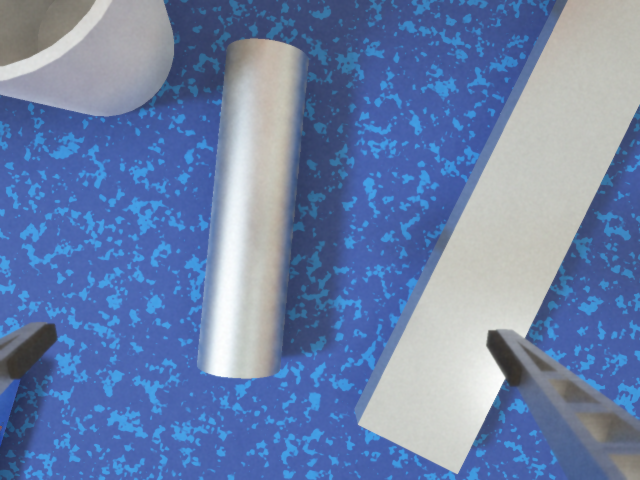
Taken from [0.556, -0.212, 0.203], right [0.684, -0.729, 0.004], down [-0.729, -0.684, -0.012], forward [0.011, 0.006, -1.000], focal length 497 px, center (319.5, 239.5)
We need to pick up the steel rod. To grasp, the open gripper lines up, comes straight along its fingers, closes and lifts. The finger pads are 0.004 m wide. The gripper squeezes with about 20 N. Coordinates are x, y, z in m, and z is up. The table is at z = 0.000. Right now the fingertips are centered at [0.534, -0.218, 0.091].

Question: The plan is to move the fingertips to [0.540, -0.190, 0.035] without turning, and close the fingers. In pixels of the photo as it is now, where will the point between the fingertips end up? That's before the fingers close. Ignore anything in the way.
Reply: [238, 235]

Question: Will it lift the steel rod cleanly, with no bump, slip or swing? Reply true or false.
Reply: false
